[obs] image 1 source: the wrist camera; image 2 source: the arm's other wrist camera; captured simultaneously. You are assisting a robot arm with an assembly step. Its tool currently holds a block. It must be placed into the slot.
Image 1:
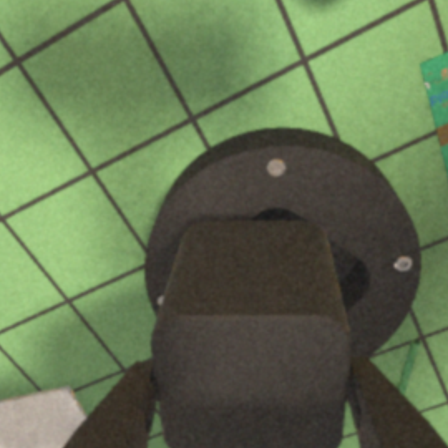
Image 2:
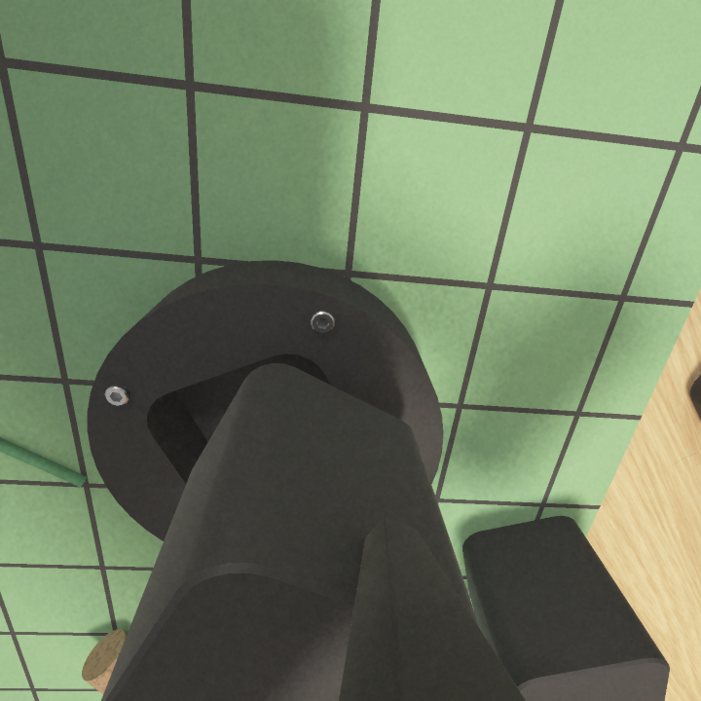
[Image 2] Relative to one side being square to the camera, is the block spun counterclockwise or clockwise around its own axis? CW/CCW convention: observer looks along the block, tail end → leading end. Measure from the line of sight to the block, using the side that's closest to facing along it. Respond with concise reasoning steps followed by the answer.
Across its leading end, its midline runs from (220, 426) to (375, 493)
Square to the camera, that would run from (212, 459) to (389, 463)
So it's rolled about 27° clockwise
=> Clockwise
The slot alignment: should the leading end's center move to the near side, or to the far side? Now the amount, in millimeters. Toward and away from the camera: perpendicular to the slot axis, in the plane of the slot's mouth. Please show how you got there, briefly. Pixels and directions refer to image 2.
Image 2: leading end at (302, 461), slot at (261, 448)
Image 1: leading end at (255, 284), slot at (282, 288)
Let g be the gap along the axis, d the offset away from image 2's camera, and s the offset to the right in image 2
s ≈ 13.5 mm
In image 2 it looks 1.6 mm out along the axis: 0.63 g + 0.77 d - 0.06 s = 1.6
In image 1 it looks -10.7 mm across the axis (right is positive): 0.96 d - 0.27 s = -10.7
Solving: g = 12.8 mm, d = -7.3 mm
=> Far side, 7.3 mm
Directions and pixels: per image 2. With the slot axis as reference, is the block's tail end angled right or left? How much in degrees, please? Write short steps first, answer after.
Leading end at (302, 461)
50 mm back along its center line: (294, 627)
If it were straight, that would be at (288, 629)
The difference has a component of 5.2 px right
At about 5.04 px/mm, that's 5.2 / 5.04 = 1.0 mm
Its tail end leans asin(1.0 / 50) = 1° that way, so its leading end points left
=> Right, 1 degree
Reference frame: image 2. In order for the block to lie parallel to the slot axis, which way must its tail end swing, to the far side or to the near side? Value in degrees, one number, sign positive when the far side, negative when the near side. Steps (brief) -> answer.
If it were straight, the block would be seen about 40° from end-on
It's seen about 39° from end-on
Its tail end leans 40 - 39 = 1° to the near side, so its leading end points to the far side
=> +1
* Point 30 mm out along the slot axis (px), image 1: (286, 330)
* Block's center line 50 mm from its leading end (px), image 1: (252, 366)
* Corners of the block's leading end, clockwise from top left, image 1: (182, 222), (326, 221), (319, 338), (192, 338)
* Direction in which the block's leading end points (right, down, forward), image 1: [0.03, -0.48, 0.88]
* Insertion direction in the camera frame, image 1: [0.01, -0.49, 0.87]
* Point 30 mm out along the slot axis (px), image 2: (245, 519)
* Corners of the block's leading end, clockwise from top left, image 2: (263, 353), (424, 433), (333, 546), (183, 490)
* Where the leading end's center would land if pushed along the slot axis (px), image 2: (304, 436)
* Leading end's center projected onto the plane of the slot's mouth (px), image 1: (255, 268)
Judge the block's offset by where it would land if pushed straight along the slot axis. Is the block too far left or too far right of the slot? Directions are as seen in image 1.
left
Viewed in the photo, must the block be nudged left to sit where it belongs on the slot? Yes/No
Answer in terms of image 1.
No
